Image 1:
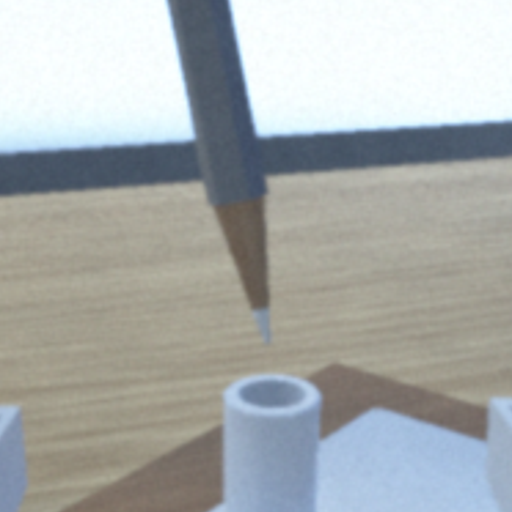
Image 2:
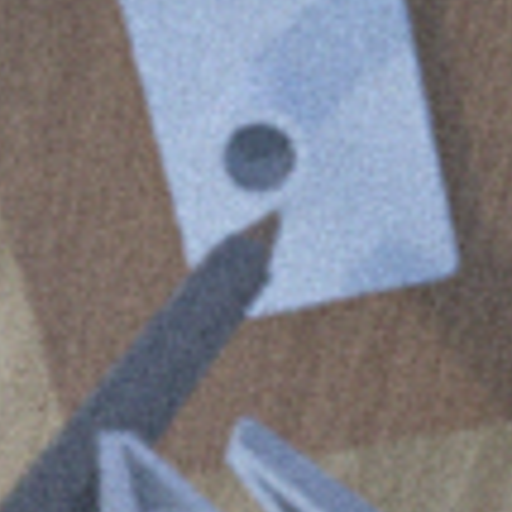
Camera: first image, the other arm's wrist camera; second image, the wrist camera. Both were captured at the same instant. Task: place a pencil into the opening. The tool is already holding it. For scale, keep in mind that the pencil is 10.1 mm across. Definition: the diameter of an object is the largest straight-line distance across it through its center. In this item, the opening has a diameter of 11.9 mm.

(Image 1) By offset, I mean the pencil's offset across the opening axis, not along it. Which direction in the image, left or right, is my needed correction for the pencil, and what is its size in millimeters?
Right, 1 mm

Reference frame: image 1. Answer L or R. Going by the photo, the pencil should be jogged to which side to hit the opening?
R

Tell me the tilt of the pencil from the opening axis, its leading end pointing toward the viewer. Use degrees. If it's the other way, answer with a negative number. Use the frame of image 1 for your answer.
+8

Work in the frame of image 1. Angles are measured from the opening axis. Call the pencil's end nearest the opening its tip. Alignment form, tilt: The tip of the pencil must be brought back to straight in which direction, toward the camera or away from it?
The tip must be brought back 8° away from the camera.

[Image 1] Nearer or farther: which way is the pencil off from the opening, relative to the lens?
Nearer

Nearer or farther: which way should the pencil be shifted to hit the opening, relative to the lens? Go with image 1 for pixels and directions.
Farther

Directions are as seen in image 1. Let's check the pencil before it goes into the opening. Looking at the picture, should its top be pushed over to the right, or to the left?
Right
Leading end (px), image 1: [267, 343]
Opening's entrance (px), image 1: [272, 393]
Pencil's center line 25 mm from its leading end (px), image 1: [237, 194]
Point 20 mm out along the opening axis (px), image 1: [273, 285]
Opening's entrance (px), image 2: [258, 157]
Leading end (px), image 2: [283, 206]
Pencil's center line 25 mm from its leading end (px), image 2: [237, 267]
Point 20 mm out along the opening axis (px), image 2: [255, 192]
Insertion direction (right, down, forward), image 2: [0.19, -0.34, 0.92]
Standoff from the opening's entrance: 12 mm
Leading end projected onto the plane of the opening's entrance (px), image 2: [284, 185]
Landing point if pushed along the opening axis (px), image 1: [266, 408]
